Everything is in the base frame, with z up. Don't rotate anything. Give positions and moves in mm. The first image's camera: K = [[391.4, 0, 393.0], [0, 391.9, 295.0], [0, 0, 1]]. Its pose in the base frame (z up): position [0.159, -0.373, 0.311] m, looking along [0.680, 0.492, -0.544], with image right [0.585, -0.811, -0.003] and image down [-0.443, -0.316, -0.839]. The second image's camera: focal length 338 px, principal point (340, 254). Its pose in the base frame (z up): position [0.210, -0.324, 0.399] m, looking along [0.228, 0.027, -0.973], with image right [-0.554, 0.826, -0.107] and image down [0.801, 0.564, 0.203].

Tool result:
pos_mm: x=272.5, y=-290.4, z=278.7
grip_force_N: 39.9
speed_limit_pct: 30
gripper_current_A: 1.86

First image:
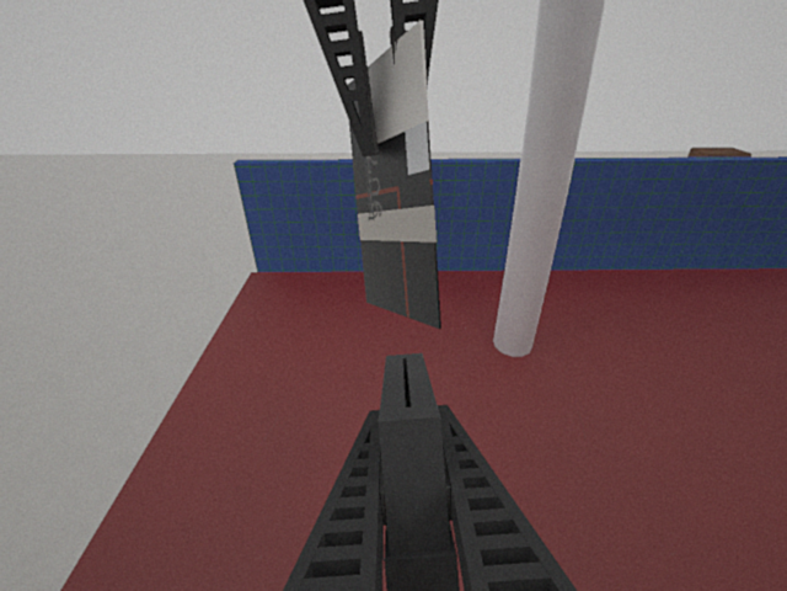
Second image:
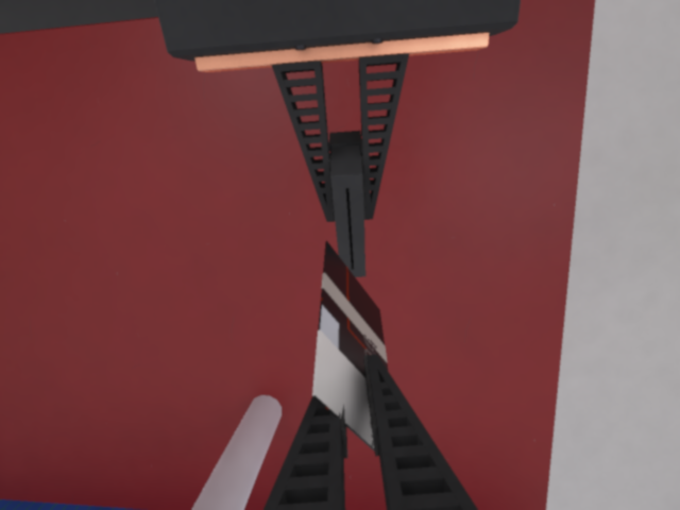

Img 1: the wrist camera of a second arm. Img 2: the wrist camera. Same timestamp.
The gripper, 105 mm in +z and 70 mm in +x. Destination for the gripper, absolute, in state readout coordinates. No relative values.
x=342.5, y=-290.4, z=383.7
